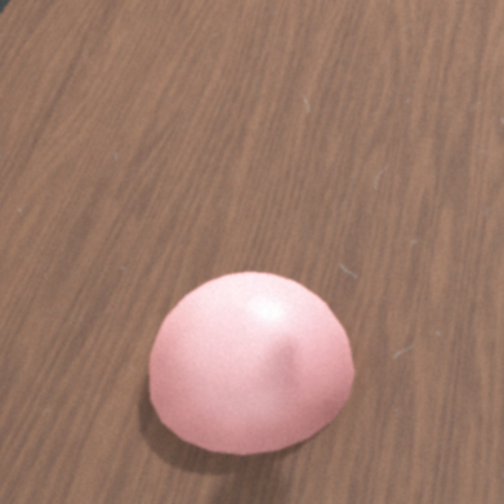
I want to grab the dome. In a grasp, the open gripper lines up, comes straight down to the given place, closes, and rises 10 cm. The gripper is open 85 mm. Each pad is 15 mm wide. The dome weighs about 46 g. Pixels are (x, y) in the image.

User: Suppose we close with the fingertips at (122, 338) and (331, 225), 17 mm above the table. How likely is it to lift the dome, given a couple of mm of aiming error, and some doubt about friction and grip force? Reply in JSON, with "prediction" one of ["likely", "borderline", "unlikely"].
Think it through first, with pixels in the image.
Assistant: Way in: clear.
The fingers overlap it by 11 mm from their tips.
They only catch its edge, so the first finger pushes it aside.
Answer: {"prediction": "unlikely"}
